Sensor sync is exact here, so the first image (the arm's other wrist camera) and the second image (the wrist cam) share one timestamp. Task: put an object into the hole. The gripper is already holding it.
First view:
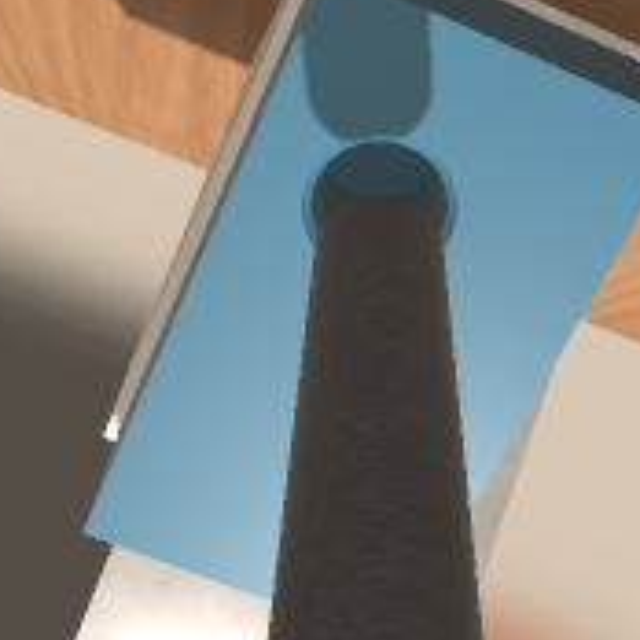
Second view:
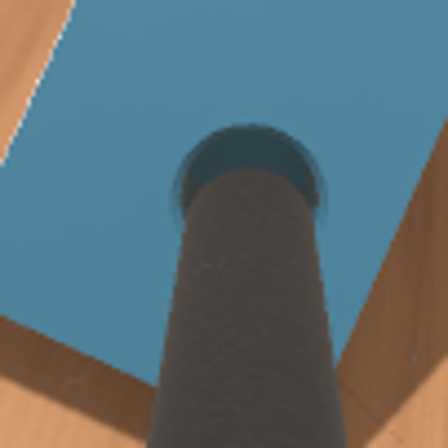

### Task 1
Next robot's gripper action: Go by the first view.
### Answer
It's lined up and straight, so guide it straight in.
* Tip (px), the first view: [379, 254]
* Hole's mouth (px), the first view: [379, 209]
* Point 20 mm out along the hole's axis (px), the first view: [378, 285]
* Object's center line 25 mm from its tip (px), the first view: [377, 373]
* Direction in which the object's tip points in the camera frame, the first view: [0.02, -0.40, 0.92]
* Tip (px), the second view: [249, 233]
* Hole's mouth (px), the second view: [249, 202]
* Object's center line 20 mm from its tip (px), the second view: [248, 299]
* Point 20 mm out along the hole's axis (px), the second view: [248, 259]
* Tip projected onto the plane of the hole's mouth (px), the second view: [249, 201]
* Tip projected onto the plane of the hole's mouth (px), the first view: [379, 210]
